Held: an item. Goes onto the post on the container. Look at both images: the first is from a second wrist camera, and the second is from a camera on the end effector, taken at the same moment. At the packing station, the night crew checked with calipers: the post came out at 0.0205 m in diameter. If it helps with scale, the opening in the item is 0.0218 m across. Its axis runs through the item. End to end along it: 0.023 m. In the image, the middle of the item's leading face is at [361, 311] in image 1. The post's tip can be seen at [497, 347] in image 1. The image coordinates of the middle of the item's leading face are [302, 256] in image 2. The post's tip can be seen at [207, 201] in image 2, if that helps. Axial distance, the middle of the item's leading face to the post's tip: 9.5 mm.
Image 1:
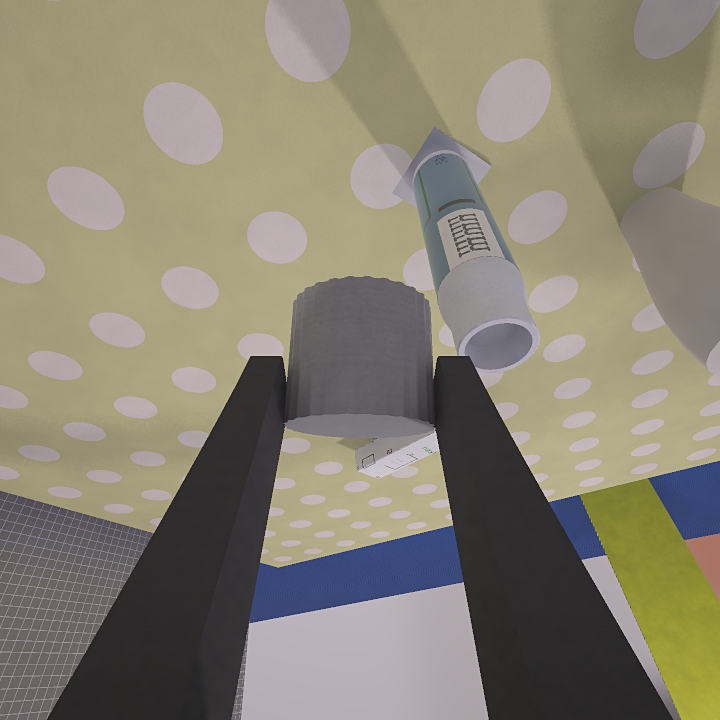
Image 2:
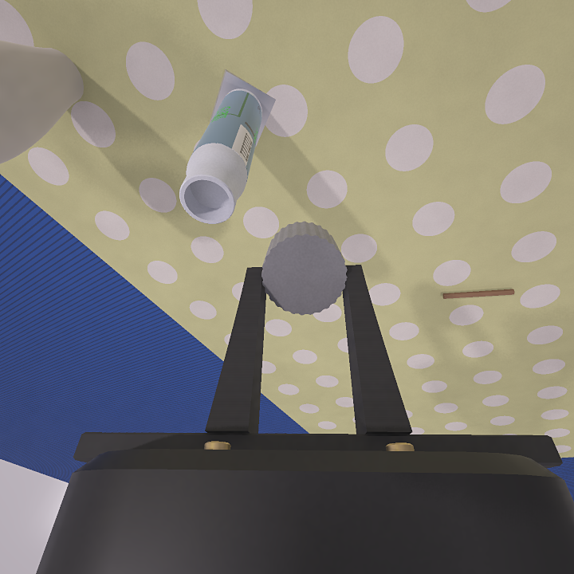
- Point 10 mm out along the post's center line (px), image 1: [508, 377]
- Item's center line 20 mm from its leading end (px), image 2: [303, 273]
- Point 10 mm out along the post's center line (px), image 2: [201, 216]
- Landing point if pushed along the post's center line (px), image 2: [302, 241]
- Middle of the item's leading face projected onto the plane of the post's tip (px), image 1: [361, 283]
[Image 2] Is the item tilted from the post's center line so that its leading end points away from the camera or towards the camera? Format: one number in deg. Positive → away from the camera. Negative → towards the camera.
24
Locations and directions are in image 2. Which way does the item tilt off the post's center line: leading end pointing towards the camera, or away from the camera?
Away
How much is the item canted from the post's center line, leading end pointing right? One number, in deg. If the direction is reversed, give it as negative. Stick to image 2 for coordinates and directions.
5
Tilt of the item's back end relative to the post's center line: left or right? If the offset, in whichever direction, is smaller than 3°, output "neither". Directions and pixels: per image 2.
Left
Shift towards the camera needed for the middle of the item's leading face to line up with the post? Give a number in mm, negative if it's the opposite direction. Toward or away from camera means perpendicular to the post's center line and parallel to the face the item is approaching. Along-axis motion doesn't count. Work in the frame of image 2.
10.4
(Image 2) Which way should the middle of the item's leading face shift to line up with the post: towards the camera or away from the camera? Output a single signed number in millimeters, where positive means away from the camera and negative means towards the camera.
-10.4
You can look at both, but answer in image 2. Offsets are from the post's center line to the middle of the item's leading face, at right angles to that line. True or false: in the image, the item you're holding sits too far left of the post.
False
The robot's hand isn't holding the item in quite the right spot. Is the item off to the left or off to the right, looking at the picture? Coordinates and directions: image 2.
It's off to the right.
